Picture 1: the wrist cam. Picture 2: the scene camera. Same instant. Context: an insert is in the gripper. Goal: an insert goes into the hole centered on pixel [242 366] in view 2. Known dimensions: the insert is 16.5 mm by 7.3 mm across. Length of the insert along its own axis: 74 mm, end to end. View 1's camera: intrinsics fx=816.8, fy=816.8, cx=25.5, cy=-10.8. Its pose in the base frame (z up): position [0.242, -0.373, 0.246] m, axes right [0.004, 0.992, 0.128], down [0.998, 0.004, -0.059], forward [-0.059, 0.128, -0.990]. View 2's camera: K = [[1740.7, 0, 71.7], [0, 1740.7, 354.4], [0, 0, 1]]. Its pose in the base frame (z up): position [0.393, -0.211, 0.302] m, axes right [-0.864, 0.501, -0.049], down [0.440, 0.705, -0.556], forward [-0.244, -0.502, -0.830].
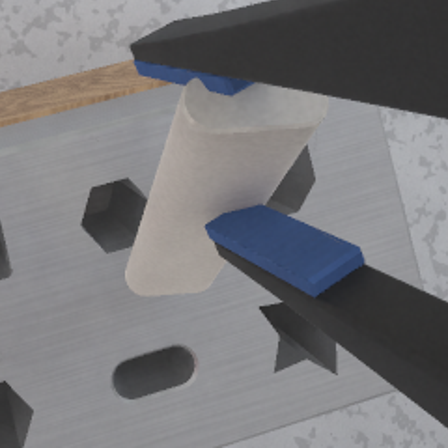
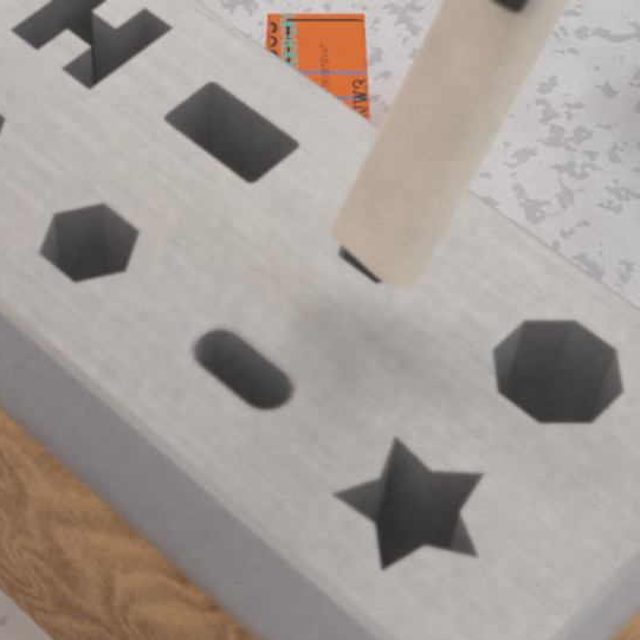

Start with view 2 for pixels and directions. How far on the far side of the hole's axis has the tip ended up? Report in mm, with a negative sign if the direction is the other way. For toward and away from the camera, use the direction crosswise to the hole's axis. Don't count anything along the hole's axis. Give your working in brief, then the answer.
View 2: tip at (372, 258), hole at (242, 366)
View 1: tip at (169, 274), hole at (155, 373)
Let g be the gap along the axis, d the offset away from view 2's camera, and s the offset to the right in view 2
s ≈ 17.1 mm
In view 2 it looks 17.0 mm out along the axis: 0.55 g + 0.83 d - 0.05 s = 17.0
In view 1 it looks -11.6 mm out along the axis: 0.45 g - 0.86 d - 0.24 s = -11.6
Solving: g = 10.8 mm, d = 14.4 mm
Final answer: 14.4

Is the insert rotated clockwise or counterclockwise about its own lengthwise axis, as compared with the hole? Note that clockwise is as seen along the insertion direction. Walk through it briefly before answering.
Across its tip, its midline runs from (338, 228) to (406, 289)
Matched to the hole, that would run from (332, 229) to (412, 287)
So it's rolled about 11° clockwise
Final answer: Clockwise

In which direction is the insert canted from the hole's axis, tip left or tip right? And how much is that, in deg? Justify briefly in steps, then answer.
Tip at (372, 258)
30 mm back along its center line: (463, 80)
If it were straight, that would be at (393, 121)
The difference has a component of 69.5 px right
At about 7.52 px/mm, that's 69.5 / 7.52 = 9.2 mm
Its rear end leans asin(9.2 / 30) = 18° that way, so its tip points left
Final answer: Left, 18°

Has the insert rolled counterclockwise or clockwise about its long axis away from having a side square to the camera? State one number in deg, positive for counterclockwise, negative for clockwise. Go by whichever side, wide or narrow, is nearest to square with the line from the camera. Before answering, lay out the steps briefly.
Across its tip, its midline runs from (338, 228) to (406, 289)
Square to the camera, that would run from (324, 234) to (419, 281)
So it's rolled about 34° clockwise
Final answer: -34

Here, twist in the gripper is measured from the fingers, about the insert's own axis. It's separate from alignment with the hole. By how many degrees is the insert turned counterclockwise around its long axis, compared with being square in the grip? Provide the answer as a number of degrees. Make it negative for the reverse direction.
-26

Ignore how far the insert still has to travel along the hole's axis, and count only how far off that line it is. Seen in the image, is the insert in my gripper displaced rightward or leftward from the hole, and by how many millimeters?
Rightward, 17.1 mm

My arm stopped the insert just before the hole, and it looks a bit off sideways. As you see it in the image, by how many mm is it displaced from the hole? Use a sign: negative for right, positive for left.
-17.1 mm

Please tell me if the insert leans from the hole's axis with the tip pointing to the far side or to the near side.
Near side

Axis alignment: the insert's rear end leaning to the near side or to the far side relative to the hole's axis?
Far side

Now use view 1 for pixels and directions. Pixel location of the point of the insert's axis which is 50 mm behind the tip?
(216, 178)

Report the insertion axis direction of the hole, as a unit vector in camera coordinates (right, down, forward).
[-0.13, 0.06, 0.99]

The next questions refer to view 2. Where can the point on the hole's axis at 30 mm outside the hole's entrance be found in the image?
(249, 243)

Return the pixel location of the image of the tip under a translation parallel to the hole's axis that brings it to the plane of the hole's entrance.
(365, 300)

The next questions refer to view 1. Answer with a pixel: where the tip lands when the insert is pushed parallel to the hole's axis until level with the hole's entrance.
(152, 259)

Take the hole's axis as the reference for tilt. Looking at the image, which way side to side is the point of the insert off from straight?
Right
